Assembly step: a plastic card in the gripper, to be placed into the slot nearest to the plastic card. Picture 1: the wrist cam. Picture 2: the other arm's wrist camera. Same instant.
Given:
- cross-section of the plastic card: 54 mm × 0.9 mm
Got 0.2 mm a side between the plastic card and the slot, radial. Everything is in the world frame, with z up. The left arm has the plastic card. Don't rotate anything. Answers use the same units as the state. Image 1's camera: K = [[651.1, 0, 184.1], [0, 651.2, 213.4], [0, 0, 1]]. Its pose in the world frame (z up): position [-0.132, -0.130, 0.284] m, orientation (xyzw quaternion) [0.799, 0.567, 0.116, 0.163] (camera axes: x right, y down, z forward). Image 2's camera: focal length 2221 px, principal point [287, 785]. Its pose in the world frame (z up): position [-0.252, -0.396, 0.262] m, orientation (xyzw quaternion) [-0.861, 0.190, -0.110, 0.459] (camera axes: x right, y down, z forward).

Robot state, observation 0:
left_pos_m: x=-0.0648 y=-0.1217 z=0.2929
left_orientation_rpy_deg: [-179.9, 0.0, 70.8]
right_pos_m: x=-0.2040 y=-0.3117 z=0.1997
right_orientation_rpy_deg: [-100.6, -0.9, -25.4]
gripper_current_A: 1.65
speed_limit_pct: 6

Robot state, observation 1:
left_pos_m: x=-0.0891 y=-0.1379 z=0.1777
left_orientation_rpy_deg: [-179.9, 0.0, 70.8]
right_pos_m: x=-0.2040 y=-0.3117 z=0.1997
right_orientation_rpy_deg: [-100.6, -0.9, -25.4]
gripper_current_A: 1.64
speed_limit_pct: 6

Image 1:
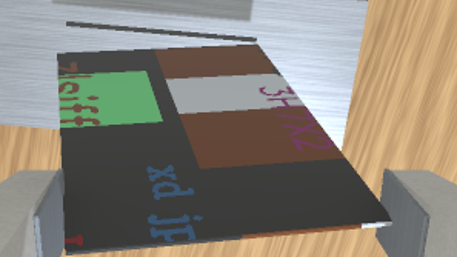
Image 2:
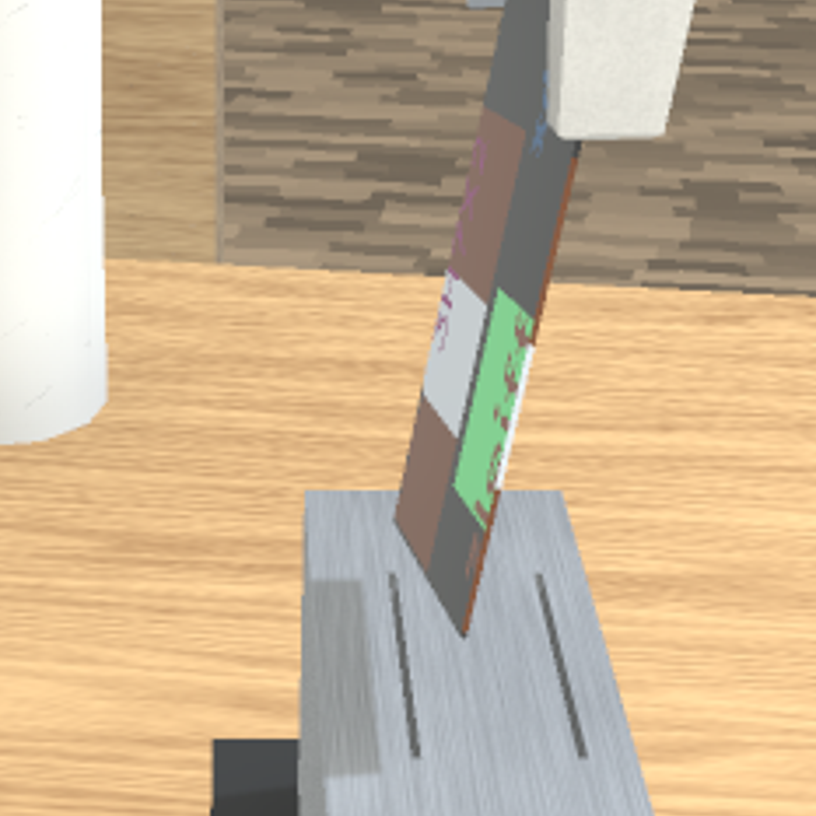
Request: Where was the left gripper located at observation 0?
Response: x=-0.0648 y=-0.1217 z=0.2929
